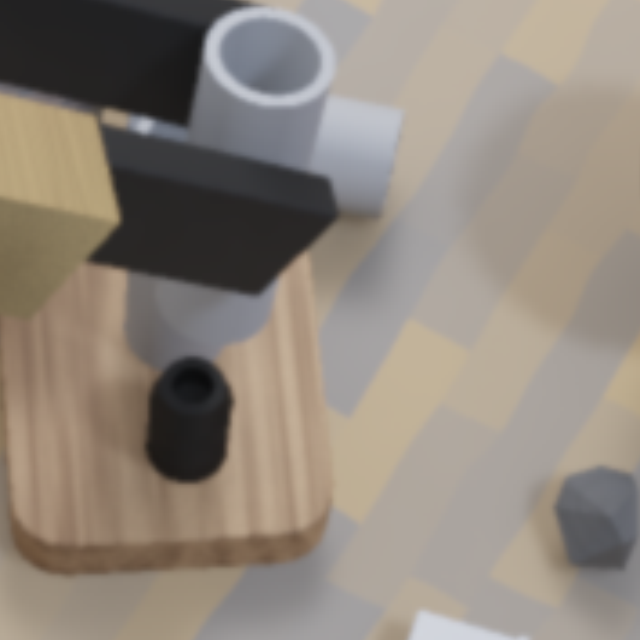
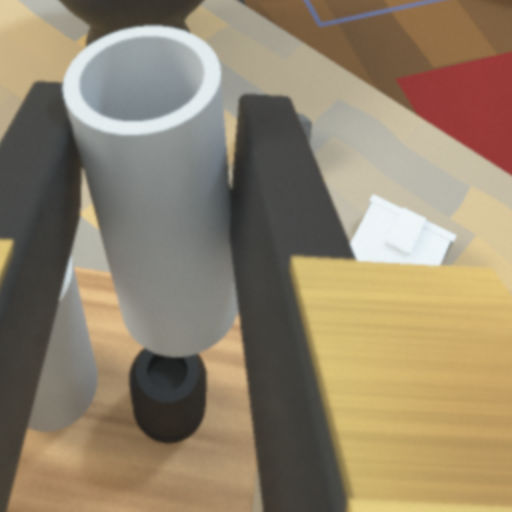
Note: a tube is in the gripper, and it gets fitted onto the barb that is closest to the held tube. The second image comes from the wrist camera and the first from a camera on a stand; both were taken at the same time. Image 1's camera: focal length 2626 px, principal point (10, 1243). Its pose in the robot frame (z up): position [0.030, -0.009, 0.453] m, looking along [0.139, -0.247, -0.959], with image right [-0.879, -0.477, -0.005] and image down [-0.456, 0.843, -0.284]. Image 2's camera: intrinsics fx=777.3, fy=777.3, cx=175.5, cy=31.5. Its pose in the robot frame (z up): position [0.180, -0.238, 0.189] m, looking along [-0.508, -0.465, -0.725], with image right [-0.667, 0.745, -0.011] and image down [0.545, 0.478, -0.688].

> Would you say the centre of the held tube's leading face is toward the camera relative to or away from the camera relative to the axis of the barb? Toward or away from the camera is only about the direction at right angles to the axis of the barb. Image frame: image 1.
toward
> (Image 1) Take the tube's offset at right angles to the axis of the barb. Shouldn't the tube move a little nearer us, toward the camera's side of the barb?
No
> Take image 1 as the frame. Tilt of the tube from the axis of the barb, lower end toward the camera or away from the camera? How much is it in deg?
toward, 7°
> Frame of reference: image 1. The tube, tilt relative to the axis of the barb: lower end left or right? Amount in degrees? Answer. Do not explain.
left, 5°
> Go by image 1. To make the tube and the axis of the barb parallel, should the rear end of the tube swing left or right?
left
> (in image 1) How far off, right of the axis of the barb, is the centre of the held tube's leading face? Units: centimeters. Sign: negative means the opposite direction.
0.20
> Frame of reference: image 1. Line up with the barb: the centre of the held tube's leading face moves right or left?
left
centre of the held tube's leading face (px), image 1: (213, 299)
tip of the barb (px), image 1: (193, 385)
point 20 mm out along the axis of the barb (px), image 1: (200, 318)
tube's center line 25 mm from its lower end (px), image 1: (239, 191)
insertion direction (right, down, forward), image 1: [0.00, 0.28, 0.96]
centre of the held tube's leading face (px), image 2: (180, 300)
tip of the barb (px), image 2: (167, 369)
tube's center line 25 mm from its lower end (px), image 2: (164, 210)
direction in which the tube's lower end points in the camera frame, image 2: [0.10, 0.77, 0.63]
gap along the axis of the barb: 2.84 cm
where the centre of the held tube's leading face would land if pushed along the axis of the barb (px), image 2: (181, 363)
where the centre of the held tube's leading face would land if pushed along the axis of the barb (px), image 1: (203, 396)
